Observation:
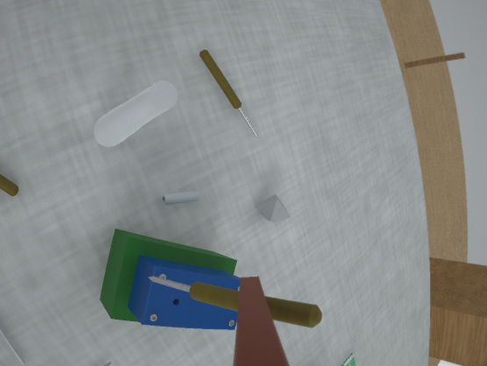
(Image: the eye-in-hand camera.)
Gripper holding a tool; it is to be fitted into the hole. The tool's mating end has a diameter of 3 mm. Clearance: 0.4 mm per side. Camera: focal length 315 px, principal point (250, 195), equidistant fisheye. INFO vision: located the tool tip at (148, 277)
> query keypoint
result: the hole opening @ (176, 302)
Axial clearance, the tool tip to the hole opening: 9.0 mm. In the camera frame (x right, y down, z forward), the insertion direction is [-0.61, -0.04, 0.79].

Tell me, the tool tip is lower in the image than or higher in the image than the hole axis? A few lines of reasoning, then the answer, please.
Tip at (148, 277), hole at (176, 302)
Gap along the axis ≈ 9.0 mm
Pushed straight in, it lands at (142, 272)
Its miss has a component of 34.9 px toward the top of the picture
Scale that way ≈ 1.71 px/mm
Offset = 34.9 / 1.71 = 20.4 mm
Answer: higher

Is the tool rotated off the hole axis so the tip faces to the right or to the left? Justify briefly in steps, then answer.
Tip at (148, 277)
50 mm back along its center line: (222, 297)
If it were straight, that would be at (194, 313)
The difference has a component of 31.6 px to the right
At about 2.34 px/mm, that's 31.6 / 2.34 = 13.5 mm
Its rear end leans asin(13.5 / 50) = 16° that way, so its tip points to the left
Answer: left

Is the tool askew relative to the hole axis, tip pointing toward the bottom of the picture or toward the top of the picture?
down
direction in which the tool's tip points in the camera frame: [-0.80, 0.02, 0.60]
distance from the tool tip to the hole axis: 27.4 mm
